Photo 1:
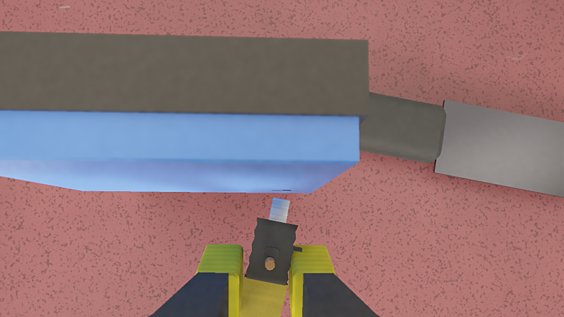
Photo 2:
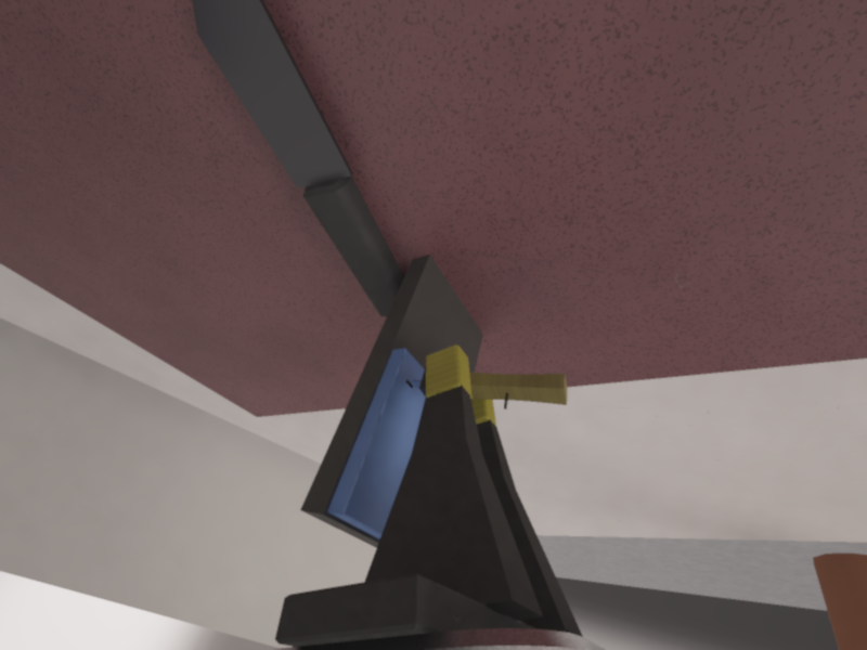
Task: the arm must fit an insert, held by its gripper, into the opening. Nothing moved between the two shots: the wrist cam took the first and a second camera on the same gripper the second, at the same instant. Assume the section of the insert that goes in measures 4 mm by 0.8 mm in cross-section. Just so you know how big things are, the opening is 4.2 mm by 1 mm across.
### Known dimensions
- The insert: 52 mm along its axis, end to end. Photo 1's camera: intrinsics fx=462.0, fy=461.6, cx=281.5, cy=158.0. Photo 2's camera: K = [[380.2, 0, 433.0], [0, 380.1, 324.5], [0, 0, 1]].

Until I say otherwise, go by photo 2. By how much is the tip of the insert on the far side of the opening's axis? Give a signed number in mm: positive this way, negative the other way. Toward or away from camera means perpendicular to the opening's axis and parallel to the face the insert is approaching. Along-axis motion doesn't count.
0
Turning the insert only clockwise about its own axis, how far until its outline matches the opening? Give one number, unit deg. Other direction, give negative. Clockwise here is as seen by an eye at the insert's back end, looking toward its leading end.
0
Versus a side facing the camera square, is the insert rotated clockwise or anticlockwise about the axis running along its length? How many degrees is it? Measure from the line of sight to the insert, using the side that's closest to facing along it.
Can't tell exactly from this view: somewhere between 38° clockwise and 1° anticlockwise. I'd look again from closer, or from another side.
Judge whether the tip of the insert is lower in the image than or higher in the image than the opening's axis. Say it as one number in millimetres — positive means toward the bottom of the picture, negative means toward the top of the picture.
0
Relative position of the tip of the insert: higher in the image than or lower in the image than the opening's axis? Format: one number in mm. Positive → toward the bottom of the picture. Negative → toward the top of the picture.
0
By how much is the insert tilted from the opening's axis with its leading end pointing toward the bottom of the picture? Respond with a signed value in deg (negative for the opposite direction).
-5
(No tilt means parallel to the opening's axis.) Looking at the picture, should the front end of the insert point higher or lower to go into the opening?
lower
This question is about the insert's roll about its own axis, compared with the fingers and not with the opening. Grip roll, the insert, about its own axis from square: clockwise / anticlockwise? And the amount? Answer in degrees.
0°
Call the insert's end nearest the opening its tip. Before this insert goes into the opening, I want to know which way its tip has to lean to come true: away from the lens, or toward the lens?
Away from the lens
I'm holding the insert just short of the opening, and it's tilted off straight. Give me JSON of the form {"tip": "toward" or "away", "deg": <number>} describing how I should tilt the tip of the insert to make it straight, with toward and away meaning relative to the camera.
{"tip": "away", "deg": 9}
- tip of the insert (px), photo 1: x=281, y=199
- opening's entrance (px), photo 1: x=281, y=190
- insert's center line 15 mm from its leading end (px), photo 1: x=268, y=264
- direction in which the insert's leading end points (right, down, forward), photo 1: [0.19, -0.97, 0.13]
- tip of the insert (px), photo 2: x=414, y=383
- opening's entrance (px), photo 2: x=409, y=384
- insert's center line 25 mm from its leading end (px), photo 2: x=480, y=386
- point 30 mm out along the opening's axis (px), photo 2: x=483, y=379
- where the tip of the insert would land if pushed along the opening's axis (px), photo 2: x=409, y=384
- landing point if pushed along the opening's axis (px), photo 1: x=281, y=190
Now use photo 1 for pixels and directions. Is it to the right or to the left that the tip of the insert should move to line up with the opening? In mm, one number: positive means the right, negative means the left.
0
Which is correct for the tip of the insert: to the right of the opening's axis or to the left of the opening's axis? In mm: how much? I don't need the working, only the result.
0 mm
